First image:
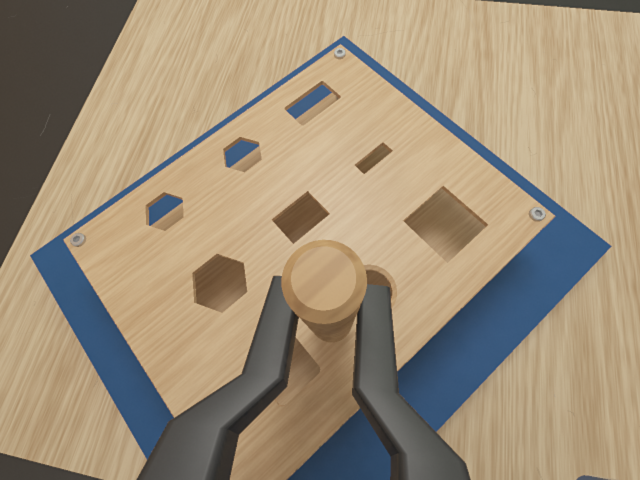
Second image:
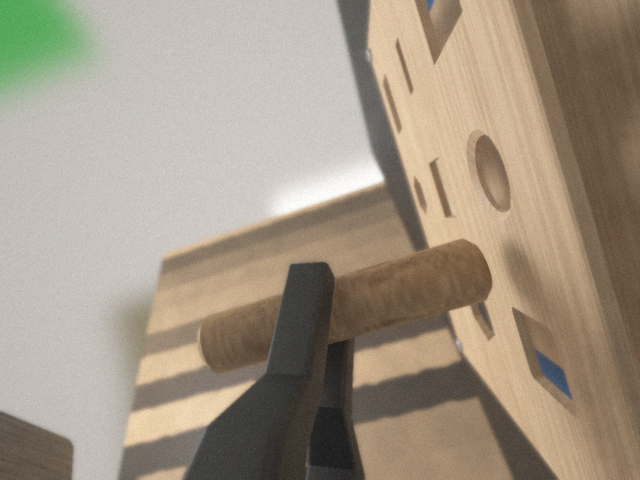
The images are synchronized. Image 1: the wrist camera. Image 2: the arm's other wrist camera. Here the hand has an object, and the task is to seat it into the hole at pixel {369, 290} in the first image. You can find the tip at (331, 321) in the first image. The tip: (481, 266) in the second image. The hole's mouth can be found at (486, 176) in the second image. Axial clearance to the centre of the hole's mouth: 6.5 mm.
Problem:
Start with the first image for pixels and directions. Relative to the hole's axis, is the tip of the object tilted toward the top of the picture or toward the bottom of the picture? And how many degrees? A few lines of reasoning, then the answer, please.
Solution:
Tip at (331, 321)
50 mm back along its center line: (327, 296)
If it were straight, that would be at (327, 296)
The difference has a component of 0.0 px toward the top of the picture
At about 4.51 px/mm, that's 0.0 / 4.51 = 0.0 mm
Its rear end leans asin(0.0 / 50) = 0° that way
Answer: 0 deg
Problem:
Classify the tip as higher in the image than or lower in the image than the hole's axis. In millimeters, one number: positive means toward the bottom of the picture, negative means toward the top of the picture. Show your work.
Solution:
Tip at (331, 321), hole at (369, 290)
Gap along the axis ≈ 6.5 mm
Pushed straight in, it lands at (331, 322)
Its miss has a component of 32.0 px toward the bottom of the picture
Scale that way ≈ 2.63 px/mm
Offset = 32.0 / 2.63 = 12.2 mm
Answer: 12.2
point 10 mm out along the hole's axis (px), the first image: (372, 285)
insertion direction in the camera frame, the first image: [0.05, 0.33, 0.94]
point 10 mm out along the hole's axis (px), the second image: (441, 190)
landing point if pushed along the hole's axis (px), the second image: (510, 258)
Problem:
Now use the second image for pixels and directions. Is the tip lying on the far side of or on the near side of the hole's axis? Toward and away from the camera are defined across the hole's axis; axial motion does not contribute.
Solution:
far side
